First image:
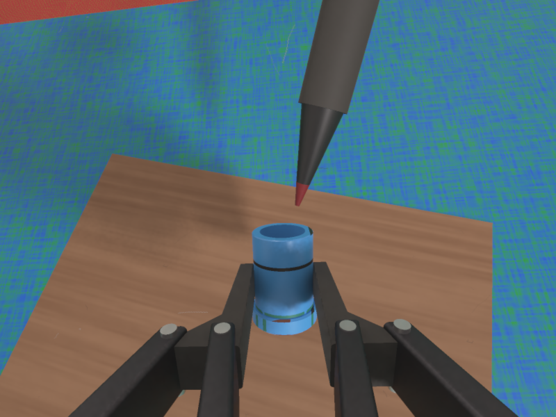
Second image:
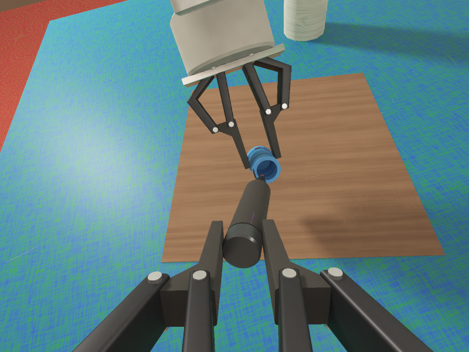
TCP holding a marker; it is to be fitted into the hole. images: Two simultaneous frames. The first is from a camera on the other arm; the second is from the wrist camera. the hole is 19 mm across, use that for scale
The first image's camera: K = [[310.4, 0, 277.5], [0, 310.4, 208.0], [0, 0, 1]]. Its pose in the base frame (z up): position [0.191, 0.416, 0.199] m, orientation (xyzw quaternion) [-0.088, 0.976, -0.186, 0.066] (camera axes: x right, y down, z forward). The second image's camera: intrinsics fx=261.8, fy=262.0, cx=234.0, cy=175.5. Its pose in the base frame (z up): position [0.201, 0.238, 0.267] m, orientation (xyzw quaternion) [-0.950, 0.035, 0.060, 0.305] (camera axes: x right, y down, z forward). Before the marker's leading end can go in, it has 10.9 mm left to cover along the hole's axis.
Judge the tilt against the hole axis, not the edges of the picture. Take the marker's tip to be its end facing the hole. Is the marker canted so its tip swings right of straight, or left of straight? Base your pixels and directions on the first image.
Left

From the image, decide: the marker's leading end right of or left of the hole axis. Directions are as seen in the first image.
Right

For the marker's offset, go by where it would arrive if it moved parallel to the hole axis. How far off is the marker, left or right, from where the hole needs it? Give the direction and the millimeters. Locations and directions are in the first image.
6 mm right

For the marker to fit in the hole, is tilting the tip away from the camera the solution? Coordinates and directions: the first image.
No

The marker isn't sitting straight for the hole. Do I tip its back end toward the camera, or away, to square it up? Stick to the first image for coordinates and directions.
Away

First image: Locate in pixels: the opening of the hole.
(282, 230)

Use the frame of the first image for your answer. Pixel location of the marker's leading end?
(297, 205)

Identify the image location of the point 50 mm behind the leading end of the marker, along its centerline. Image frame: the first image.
(331, 75)

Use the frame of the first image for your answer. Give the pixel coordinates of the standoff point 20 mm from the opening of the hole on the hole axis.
(281, 183)

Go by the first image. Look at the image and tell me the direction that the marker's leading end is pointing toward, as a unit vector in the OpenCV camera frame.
[-0.22, 0.93, 0.29]

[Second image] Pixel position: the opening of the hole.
(267, 170)

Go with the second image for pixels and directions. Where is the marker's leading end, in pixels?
(262, 175)

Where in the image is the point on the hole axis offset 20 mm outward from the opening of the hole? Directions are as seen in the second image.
(271, 177)

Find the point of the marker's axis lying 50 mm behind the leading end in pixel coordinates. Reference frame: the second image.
(255, 197)

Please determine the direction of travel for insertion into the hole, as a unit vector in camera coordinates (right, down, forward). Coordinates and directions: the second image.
[-0.08, -0.31, 0.95]

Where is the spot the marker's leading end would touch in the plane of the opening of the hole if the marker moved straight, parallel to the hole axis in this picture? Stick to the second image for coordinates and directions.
(260, 171)

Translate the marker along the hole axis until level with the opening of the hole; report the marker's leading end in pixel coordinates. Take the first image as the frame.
(297, 231)
